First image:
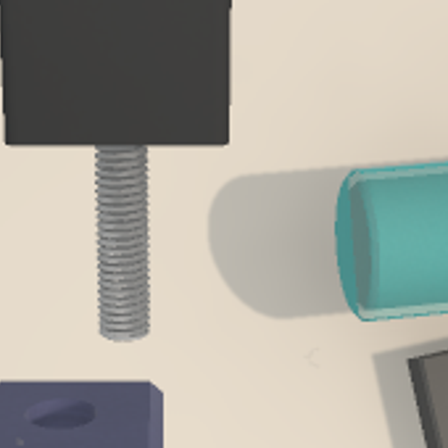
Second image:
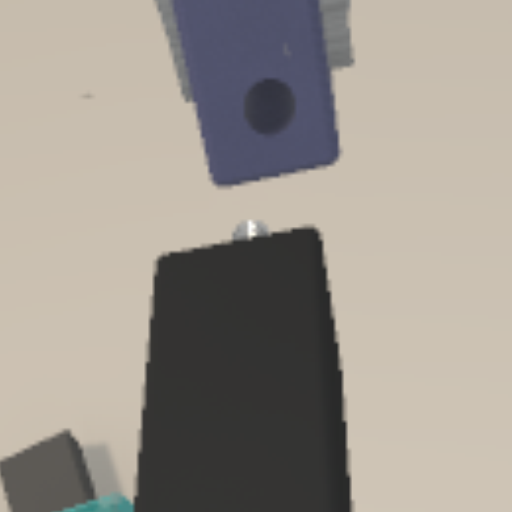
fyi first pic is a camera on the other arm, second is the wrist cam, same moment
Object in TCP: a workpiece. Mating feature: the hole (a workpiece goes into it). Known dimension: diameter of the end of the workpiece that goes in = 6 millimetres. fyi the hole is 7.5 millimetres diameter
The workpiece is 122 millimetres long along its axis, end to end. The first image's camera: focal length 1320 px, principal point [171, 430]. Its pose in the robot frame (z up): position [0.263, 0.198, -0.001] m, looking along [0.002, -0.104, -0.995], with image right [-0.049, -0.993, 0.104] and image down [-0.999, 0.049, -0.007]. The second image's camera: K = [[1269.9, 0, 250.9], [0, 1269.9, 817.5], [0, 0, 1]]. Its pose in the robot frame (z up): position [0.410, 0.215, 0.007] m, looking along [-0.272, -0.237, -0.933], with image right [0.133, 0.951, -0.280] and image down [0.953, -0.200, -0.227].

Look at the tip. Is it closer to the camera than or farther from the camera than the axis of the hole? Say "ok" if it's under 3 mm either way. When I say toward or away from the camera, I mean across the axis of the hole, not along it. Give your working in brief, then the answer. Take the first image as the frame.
The first image: tip at [124, 332], hole at [61, 413]
The second image: tip at [251, 238], hole at [269, 107]
Let g be the gap along the axis, d the offset away from the first image's camera, and s the offset to the right in the first image
s ≈ 7.1 mm
In the first image it looks 9.0 mm out along the axis: 0.91 g + 0.41 d - 0.01 s = 9.0
In the second image it looks 17.1 mm out along the axis: 0.35 g + 0.91 d + 0.21 s = 17.1
Solving: g = 2.7 mm, d = 16.1 mm
=> farther

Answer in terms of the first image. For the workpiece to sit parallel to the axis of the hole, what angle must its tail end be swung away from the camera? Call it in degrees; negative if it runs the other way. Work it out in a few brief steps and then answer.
If it were straight, the workpiece would be seen about 69° from end-on
It's seen about 69° from end-on
Its tail end leans 69 - 69 = 0°
=> 0

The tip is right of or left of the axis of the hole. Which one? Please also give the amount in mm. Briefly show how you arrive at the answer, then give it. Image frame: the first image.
Tip at [124, 332], hole at [61, 413]
Gap along the axis ≈ 2.6 mm
Pushed straight in, it lands at [124, 354]
Its miss has a component of 64.5 px right
Scale that way ≈ 9.15 px/mm
Offset = 64.5 / 9.15 = 7.0 mm
=> right, 7.0 mm
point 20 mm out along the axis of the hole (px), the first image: [54, 226]
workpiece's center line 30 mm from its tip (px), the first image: [120, 64]
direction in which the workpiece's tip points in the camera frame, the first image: [0.00, 0.91, 0.42]
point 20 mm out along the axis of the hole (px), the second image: [271, 168]
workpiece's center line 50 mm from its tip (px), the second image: [251, 425]
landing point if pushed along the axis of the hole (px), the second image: [251, 230]
